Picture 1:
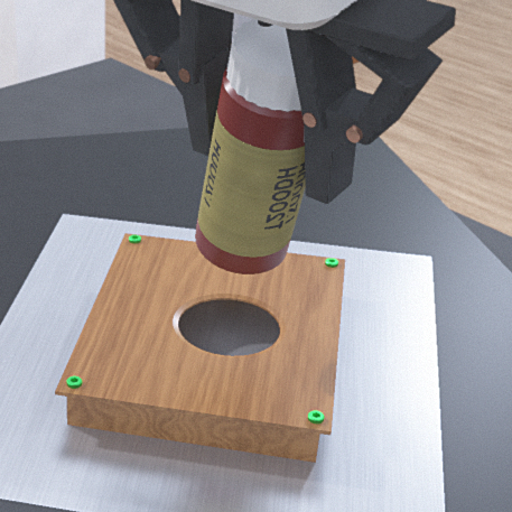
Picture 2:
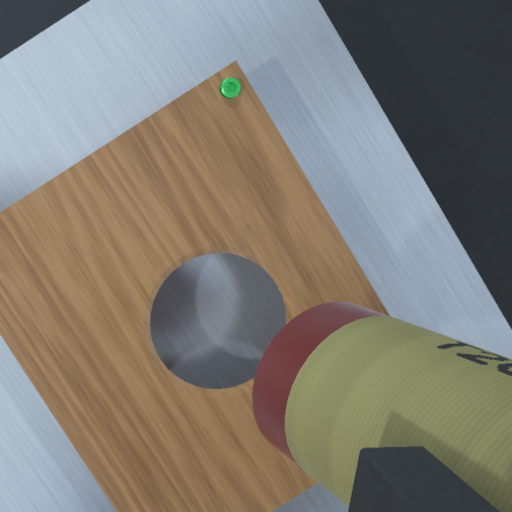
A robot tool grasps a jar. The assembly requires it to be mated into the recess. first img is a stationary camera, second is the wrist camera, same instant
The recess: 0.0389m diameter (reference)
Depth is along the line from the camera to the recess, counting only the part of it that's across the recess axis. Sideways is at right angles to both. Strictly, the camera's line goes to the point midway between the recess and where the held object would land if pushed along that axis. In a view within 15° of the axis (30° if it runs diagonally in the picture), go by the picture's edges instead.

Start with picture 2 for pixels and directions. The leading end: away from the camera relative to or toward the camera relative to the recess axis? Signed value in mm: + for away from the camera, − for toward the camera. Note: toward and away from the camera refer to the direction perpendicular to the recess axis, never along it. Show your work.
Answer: Picture 2: leading end at (315, 376), recess at (220, 322)
Picture 1: leading end at (240, 244), recess at (229, 324)
Let g be the gap along the axis, d the offset away from picture 2's camera, and s the offset downward in picture 2
s ≈ 0.3 mm
In picture 2 it looks 20.7 mm out along the axis: 0.43 g + 0.9 d = 20.7
In picture 1 it looks 28.5 mm out along the axis: 0.83 g - 0.52 d - 0.22 s = 28.5
Solving: g = 37.6 mm, d = 5.0 mm
=> 5.0
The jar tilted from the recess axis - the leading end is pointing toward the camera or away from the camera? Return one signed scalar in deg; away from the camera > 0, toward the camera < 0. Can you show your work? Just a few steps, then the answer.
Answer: If it were straight, the jar would be seen about 35° from end-on
It's seen about 50° from end-on
Its tail end leans 50 - 35 = 15° away from the camera, so its leading end points toward the camera
=> -15
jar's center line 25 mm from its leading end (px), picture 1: (252, 192)
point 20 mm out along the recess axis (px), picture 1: (232, 279)
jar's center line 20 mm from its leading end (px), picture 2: (410, 429)
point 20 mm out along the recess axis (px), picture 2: (254, 341)
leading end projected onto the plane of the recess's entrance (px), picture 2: (234, 331)
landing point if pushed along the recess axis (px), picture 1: (233, 331)
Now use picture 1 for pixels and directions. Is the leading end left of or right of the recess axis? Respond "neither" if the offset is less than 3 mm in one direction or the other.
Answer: neither
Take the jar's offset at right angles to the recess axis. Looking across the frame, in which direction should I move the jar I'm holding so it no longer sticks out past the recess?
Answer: To the left.
